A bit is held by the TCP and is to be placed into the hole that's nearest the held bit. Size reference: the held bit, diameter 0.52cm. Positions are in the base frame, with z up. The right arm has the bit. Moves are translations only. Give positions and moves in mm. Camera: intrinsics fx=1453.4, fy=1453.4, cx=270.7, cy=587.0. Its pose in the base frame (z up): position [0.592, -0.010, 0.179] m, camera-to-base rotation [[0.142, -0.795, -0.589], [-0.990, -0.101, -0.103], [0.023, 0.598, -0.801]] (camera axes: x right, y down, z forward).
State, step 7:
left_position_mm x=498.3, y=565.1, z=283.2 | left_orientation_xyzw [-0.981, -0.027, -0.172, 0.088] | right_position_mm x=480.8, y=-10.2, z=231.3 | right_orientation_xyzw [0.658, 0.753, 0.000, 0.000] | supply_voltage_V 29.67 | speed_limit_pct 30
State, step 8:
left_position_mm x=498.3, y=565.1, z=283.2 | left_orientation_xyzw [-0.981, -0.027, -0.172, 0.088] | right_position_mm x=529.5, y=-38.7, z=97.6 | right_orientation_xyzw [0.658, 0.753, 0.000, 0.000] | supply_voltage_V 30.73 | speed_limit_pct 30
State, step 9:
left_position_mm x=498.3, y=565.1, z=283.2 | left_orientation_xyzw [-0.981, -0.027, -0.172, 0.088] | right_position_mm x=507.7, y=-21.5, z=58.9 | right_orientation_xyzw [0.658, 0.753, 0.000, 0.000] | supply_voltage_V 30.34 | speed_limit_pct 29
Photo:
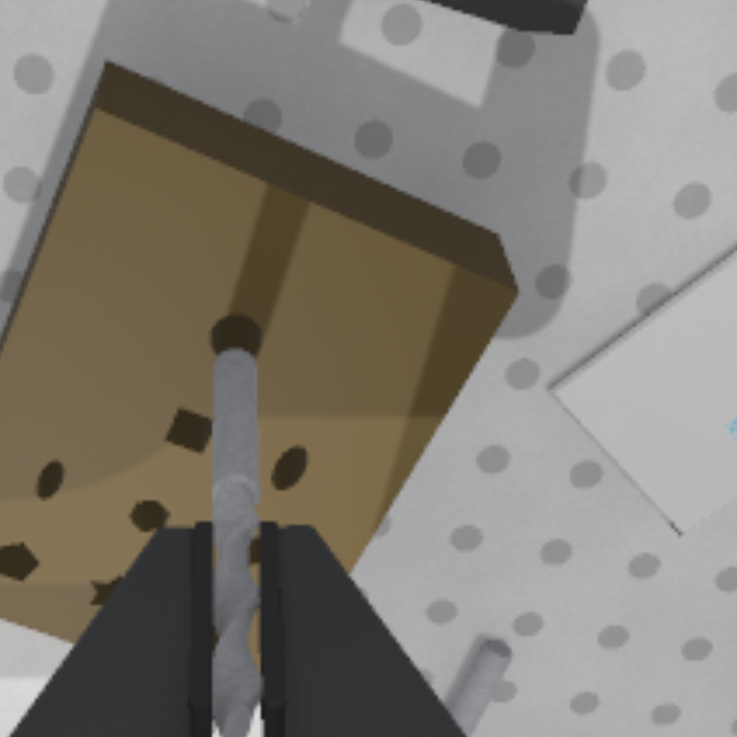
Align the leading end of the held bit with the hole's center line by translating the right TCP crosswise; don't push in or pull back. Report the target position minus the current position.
x=2.9, y=0.2, z=0.0
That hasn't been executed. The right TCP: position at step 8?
x=529.5, y=-38.7, z=97.6
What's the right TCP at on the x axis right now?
507.7
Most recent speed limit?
29%
